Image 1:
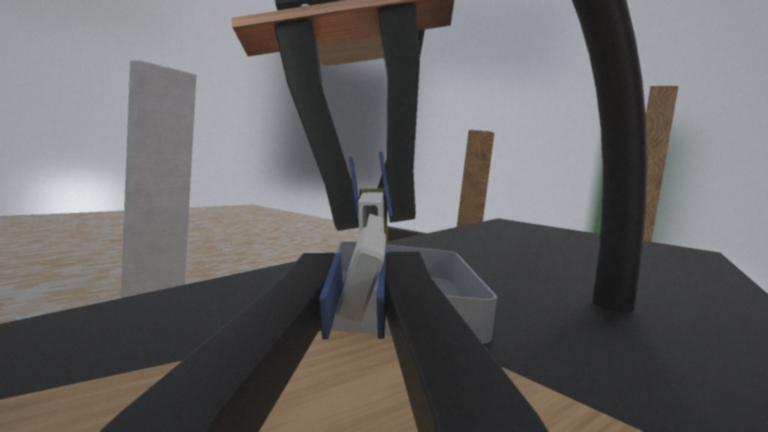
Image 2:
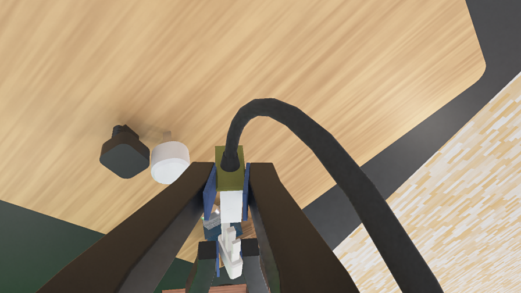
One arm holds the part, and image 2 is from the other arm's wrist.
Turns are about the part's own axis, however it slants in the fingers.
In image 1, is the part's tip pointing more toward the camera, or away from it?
Away
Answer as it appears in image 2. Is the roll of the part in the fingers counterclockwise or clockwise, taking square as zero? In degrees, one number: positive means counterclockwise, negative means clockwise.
+21
